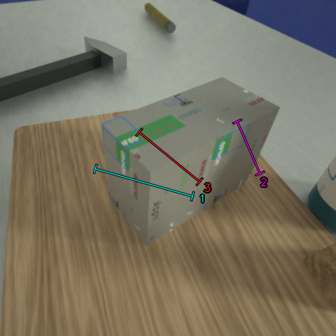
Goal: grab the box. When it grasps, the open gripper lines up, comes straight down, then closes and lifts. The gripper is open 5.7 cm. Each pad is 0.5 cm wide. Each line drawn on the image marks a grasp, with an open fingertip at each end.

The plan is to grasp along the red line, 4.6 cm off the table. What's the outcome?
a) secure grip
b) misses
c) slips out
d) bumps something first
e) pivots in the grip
a
